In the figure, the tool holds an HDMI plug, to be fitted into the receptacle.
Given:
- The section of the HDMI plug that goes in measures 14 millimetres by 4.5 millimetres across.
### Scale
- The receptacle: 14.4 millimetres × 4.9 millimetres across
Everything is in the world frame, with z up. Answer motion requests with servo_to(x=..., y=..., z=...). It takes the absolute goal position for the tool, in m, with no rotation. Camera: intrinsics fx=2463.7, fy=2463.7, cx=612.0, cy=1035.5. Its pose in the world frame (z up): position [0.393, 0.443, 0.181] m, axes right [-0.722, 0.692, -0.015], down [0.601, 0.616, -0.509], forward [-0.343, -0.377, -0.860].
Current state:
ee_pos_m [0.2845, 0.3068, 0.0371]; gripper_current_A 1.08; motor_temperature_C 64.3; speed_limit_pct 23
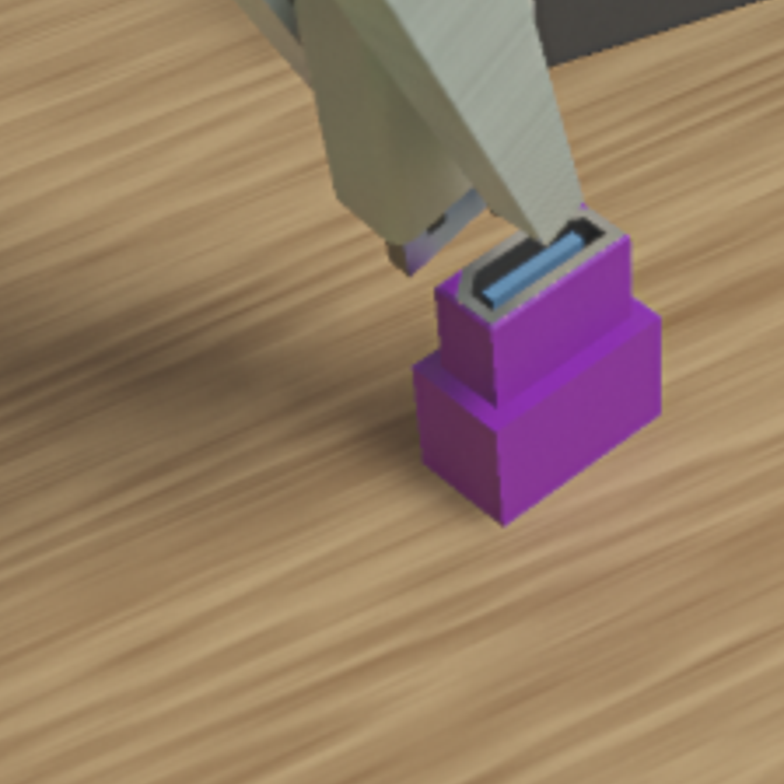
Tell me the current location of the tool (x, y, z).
[0.2845, 0.3068, 0.0371]

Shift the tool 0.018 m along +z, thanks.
servo_to(x=0.2845, y=0.3068, z=0.0551)

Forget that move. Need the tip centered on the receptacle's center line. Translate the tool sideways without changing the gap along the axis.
servo_to(x=0.2801, y=0.3133, z=0.0371)
